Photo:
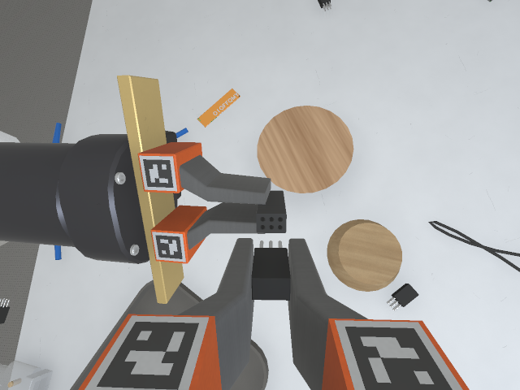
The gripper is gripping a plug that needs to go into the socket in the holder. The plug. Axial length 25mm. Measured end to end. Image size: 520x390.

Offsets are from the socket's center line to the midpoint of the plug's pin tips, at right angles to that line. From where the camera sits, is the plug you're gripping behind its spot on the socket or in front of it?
Behind
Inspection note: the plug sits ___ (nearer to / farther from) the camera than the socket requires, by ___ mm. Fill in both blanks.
Farther from, 6.2 mm
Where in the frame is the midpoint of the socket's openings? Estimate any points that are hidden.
[271, 223]
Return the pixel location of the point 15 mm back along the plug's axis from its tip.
[270, 269]
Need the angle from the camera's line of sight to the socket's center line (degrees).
26
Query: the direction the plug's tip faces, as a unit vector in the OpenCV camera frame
[0.05, -0.35, 0.93]
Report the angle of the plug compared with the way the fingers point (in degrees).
0
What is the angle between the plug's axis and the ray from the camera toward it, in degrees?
31
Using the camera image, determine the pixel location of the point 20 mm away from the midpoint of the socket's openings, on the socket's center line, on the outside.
[271, 249]
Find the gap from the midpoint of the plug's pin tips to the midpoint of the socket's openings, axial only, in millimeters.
7.2
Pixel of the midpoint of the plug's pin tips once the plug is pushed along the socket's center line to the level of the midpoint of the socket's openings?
[270, 237]
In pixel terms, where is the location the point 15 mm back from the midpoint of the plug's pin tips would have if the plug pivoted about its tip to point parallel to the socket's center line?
[270, 269]
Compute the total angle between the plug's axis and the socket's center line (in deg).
0
